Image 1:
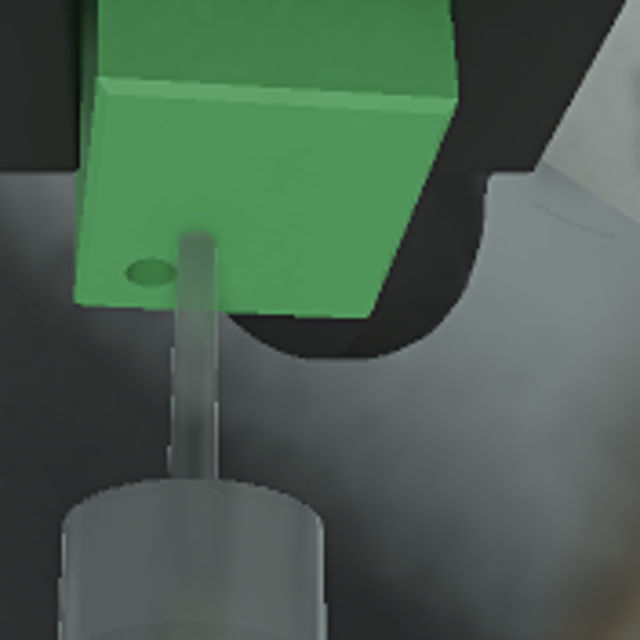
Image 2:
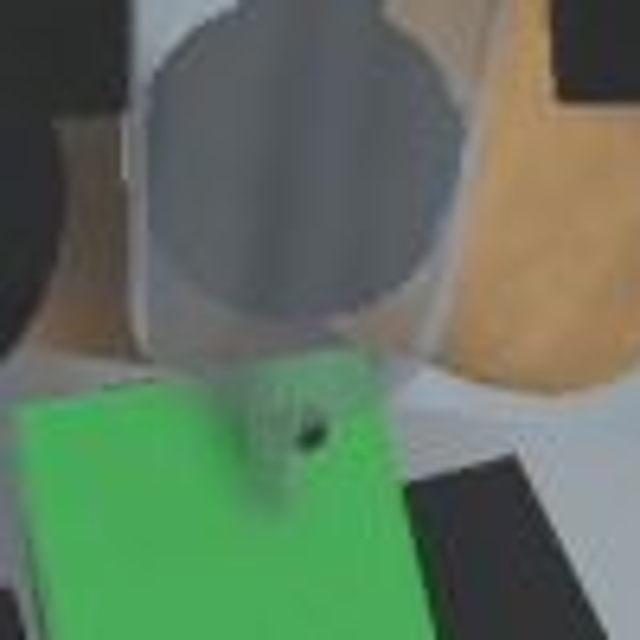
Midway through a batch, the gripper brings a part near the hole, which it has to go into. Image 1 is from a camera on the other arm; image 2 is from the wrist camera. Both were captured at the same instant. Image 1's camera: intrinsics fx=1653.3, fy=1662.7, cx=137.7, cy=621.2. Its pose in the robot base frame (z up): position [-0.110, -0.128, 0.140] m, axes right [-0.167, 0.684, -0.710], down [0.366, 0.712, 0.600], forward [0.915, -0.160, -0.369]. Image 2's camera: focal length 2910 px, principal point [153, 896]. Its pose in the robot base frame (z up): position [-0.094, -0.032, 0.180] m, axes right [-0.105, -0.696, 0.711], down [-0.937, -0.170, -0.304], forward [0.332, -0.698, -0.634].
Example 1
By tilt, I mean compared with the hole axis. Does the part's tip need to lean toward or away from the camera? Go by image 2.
It needs to lean away from the camera.
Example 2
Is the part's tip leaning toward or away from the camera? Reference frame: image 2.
It's leaning toward the camera.
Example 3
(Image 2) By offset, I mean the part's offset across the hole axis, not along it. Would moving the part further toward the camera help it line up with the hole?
No
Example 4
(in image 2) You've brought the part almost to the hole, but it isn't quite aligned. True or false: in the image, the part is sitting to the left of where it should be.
True
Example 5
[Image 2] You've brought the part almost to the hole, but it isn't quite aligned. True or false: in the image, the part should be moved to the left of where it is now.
False
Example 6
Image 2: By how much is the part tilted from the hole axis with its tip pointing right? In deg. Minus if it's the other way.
-1
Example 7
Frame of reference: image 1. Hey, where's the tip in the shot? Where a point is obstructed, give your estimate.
[196, 241]
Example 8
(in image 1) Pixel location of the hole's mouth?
[151, 273]
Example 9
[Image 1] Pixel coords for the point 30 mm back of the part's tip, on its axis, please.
[191, 618]
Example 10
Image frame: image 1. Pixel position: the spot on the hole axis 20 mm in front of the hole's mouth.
[152, 506]
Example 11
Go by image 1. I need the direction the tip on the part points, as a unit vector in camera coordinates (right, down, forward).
[0.02, -0.94, 0.34]
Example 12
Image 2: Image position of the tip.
[268, 495]
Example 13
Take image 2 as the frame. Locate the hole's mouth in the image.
[299, 426]
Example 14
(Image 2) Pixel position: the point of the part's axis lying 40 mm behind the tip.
[301, 114]
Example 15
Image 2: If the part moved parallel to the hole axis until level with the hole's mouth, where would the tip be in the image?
[268, 497]
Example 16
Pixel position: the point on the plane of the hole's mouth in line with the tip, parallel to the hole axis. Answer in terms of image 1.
[196, 239]
